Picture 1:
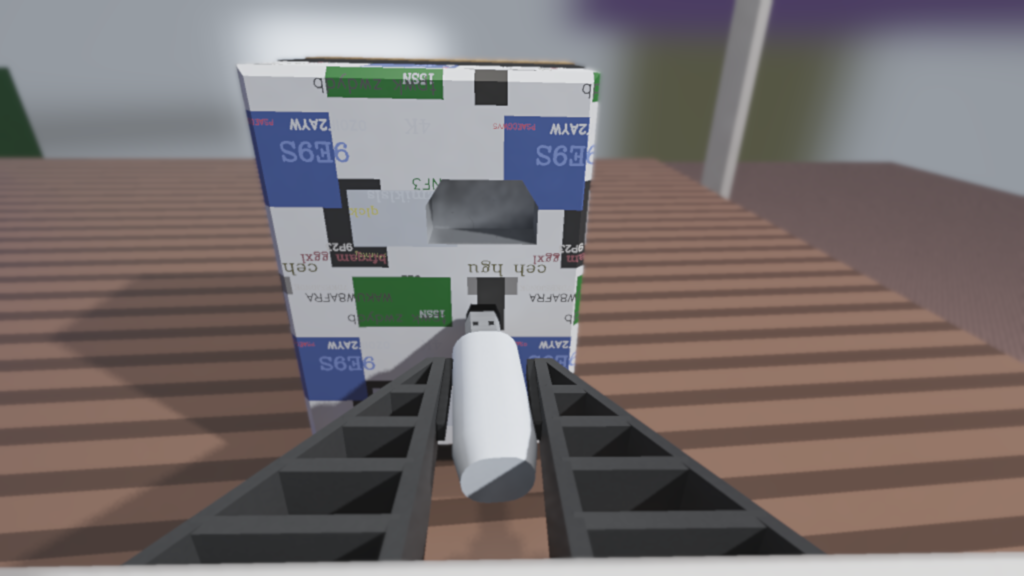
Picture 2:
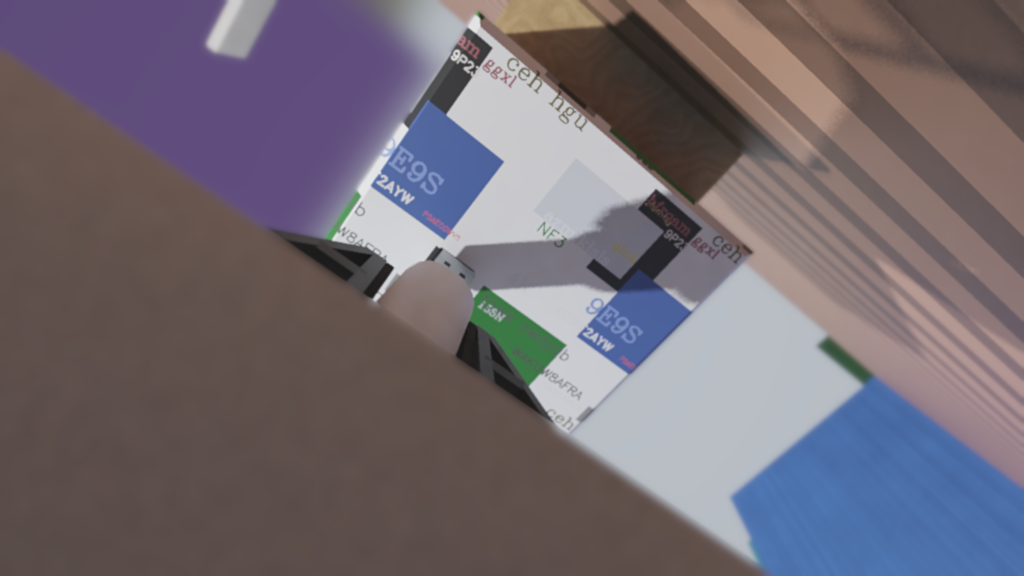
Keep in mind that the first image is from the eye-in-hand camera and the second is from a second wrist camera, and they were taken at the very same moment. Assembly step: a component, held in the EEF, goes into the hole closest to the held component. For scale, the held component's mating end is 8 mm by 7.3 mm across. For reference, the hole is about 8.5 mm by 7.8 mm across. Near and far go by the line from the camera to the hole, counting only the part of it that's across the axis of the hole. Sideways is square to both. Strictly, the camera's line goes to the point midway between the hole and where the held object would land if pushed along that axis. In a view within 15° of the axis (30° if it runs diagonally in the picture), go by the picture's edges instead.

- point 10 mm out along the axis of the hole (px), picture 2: (440, 291)
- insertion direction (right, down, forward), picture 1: [-0.04, -0.43, 0.90]
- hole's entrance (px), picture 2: (447, 273)
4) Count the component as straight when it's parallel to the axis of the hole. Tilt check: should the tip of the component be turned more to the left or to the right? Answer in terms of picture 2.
left
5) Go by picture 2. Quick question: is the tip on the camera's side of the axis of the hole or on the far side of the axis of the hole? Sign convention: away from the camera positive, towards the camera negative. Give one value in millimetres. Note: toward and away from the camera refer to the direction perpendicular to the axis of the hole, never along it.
-0.6
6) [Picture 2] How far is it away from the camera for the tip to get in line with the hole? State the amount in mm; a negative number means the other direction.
+0.6
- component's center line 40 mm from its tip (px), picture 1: (494, 447)
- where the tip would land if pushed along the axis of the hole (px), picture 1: (482, 320)
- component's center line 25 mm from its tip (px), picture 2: (417, 325)
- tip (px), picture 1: (481, 324)
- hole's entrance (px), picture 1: (483, 317)
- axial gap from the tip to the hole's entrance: 2.0 mm
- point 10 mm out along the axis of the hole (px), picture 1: (482, 340)
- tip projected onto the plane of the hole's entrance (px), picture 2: (450, 271)
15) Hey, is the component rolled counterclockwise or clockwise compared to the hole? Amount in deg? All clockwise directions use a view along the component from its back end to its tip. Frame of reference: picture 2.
clockwise, 1 degree
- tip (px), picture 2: (449, 274)
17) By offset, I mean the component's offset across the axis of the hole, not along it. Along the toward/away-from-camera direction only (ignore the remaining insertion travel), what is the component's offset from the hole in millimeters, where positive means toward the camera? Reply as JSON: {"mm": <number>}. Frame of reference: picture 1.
{"mm": -0.8}
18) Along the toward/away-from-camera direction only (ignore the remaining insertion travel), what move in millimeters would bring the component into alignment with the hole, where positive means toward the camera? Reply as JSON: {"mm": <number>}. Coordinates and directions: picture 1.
{"mm": 0.8}
